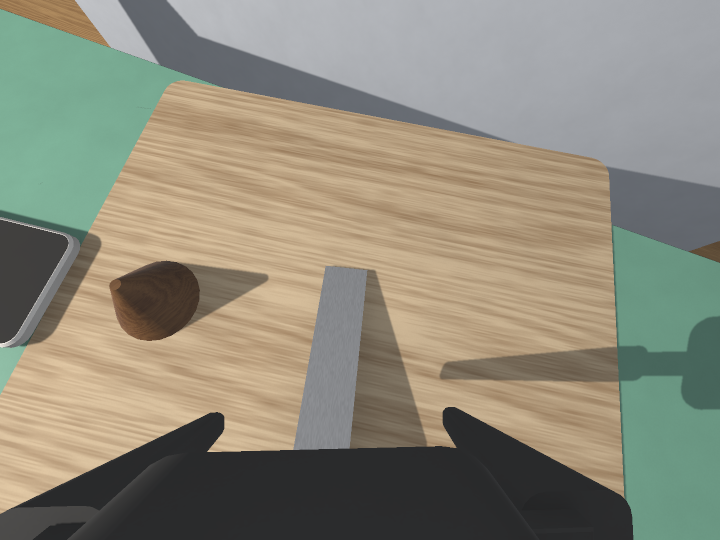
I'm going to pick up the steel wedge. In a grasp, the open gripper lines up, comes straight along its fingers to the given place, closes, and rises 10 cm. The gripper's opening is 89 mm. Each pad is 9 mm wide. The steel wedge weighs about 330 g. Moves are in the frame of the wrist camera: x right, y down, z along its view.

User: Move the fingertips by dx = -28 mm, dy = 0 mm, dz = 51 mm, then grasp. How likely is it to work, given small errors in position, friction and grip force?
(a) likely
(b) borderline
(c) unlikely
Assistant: a

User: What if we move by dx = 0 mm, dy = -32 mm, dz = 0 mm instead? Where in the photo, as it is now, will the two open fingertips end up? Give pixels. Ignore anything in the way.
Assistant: (224, 343) and (442, 339)

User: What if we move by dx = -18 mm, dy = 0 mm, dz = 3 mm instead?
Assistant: (185, 418) and (398, 413)
